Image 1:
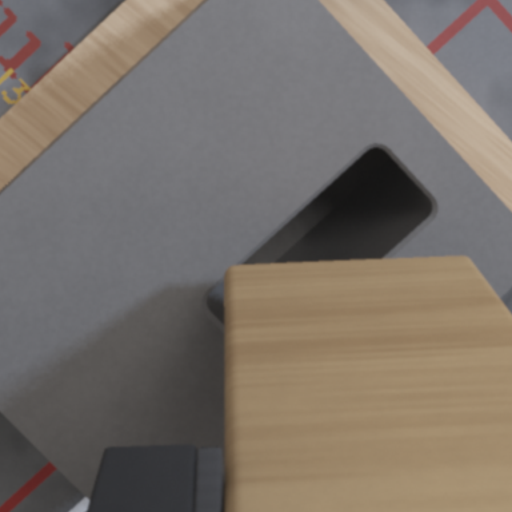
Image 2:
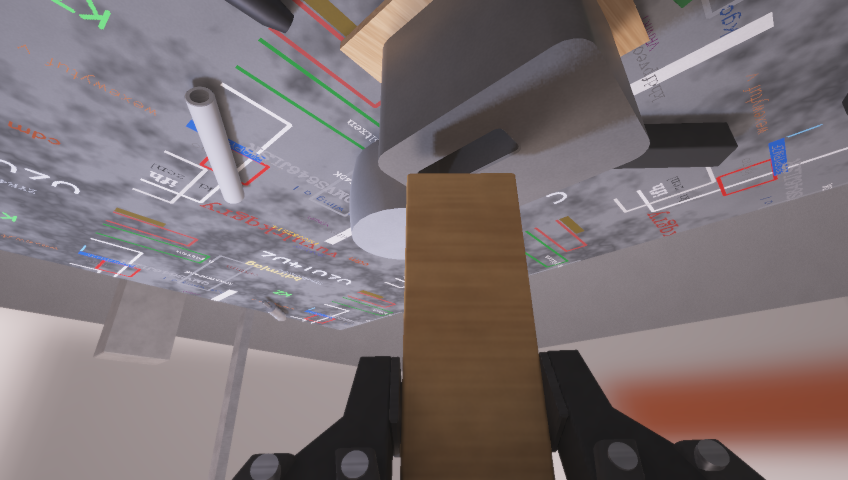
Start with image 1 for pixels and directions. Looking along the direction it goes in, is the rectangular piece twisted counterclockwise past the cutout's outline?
No.
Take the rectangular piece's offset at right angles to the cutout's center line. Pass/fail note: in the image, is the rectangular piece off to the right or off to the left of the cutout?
Off to the right
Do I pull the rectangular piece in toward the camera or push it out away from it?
Pull it in toward the camera, 4 mm.
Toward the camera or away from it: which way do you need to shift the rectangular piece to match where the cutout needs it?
Toward
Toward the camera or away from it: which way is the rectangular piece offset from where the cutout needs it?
Away
